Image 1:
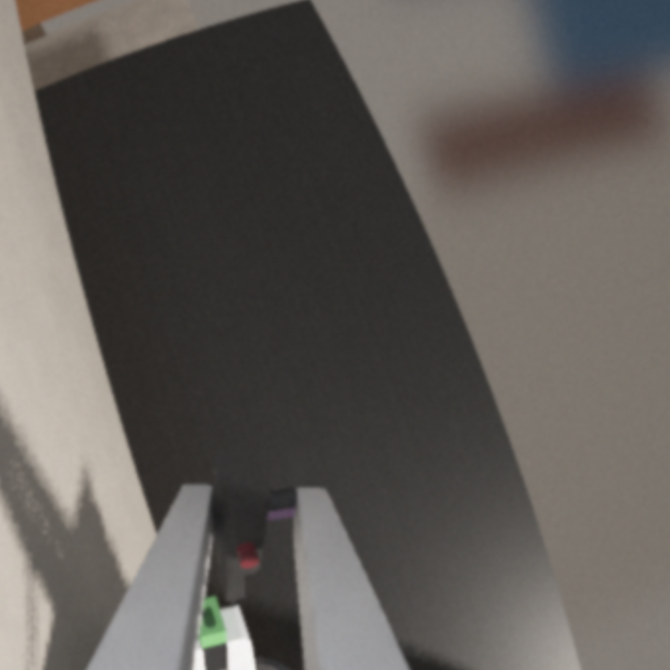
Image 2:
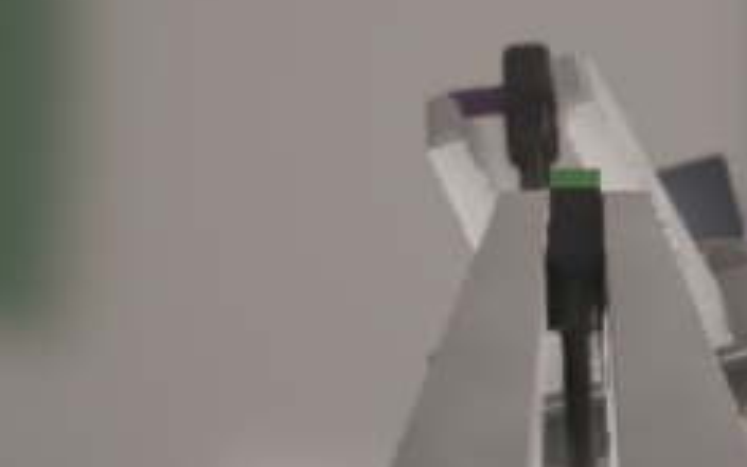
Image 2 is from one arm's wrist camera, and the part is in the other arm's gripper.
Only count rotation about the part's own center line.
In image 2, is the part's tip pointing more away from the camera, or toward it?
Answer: Toward
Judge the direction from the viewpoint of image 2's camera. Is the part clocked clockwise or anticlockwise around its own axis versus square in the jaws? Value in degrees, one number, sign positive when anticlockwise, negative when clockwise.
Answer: -15
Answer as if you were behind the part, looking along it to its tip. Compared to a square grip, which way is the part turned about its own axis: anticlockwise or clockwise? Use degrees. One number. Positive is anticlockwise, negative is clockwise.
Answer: 15
